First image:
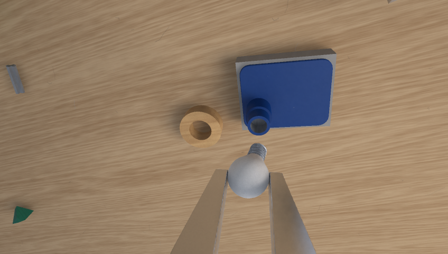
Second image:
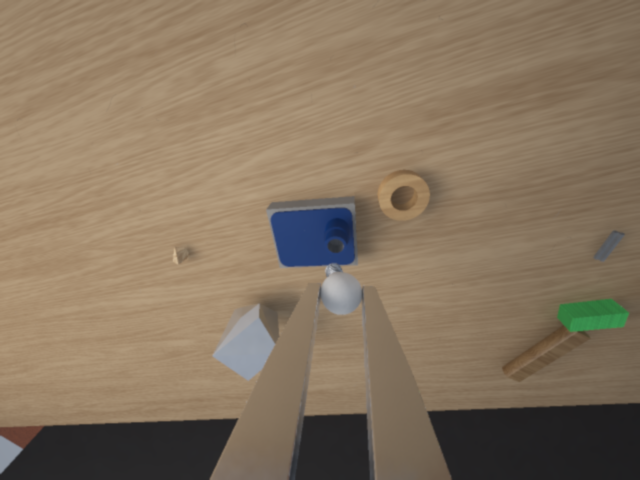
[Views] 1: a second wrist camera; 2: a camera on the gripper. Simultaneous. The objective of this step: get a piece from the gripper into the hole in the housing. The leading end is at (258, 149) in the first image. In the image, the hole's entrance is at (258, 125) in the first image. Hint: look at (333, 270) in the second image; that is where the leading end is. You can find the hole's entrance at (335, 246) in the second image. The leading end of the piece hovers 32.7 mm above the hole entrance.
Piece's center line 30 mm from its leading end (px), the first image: (246, 180)
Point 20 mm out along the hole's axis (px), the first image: (258, 139)
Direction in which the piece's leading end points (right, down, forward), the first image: [0.33, -0.55, 0.77]
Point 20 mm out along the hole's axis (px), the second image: (334, 259)
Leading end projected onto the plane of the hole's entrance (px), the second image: (335, 246)
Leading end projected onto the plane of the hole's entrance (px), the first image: (258, 125)

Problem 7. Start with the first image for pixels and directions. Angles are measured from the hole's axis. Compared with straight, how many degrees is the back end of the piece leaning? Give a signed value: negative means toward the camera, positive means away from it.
+4°

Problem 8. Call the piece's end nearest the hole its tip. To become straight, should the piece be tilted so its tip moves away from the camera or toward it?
It should be tilted so its tip moves away from the camera.
